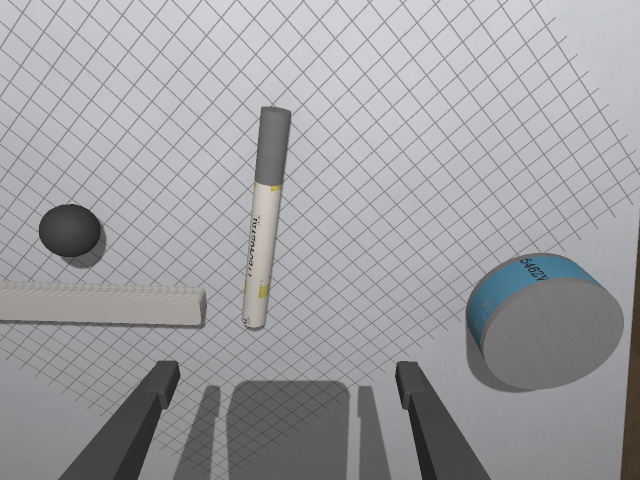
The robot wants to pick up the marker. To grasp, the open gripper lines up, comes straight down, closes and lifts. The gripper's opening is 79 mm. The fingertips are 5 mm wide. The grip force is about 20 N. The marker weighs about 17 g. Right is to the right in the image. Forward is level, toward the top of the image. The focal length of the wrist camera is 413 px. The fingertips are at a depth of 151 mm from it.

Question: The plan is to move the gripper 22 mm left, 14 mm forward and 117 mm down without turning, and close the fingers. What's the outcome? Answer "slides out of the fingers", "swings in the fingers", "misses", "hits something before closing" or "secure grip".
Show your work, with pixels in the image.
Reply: Open fingertips: (198, 210) and (329, 211)
Their height above the table: 4 mm
Way in: clear.
The fingers overlap it by 12 mm from their tips.
Width at the pads: 16 mm
Once gripped, the pads press on it about 5° from head-on.
Weight: about 17 g
Center of mass: (263, 227), 9 mm horizontally from the middle of where it's gripped
The pads can hold that.
Answer: secure grip
